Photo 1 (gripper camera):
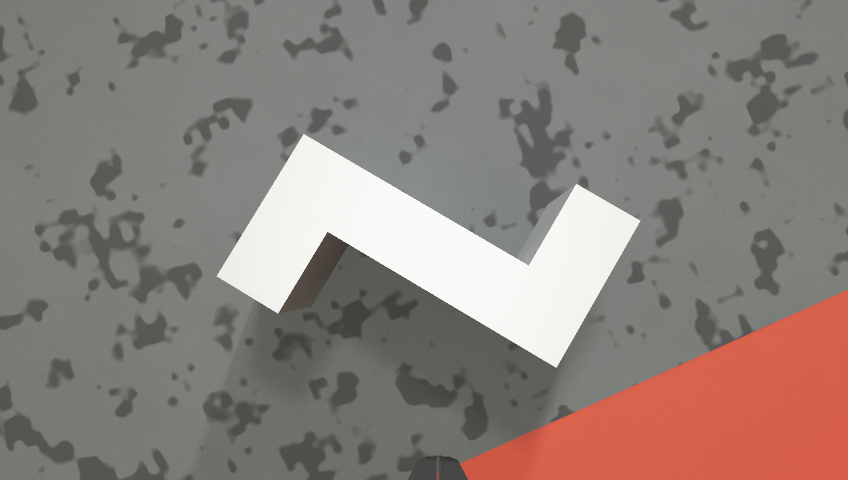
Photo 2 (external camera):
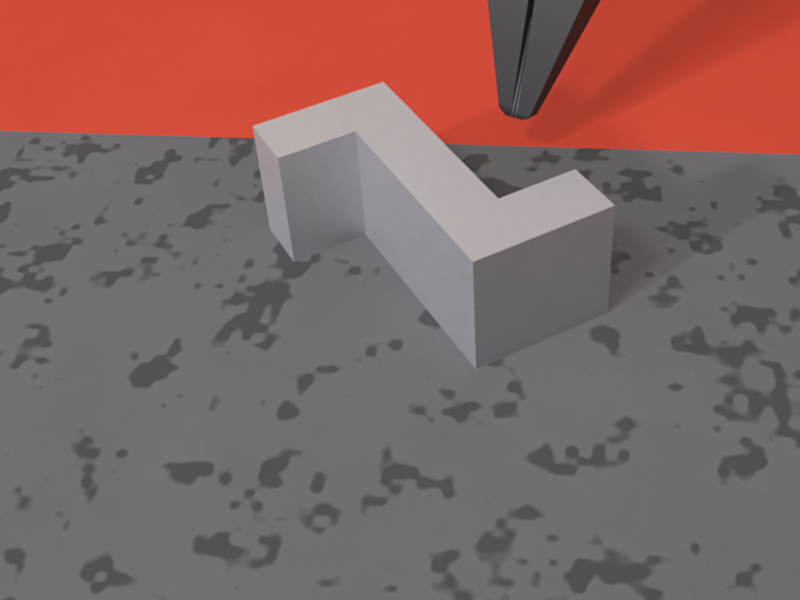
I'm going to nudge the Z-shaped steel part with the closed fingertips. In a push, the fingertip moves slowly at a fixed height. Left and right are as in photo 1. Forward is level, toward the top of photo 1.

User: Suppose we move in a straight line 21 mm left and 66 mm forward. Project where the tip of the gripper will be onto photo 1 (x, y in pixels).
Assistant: (353, 184)

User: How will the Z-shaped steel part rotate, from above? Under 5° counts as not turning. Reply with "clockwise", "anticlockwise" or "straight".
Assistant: clockwise

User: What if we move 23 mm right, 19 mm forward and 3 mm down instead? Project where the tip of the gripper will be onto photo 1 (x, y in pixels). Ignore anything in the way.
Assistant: (533, 379)

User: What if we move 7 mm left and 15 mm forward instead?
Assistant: (408, 396)
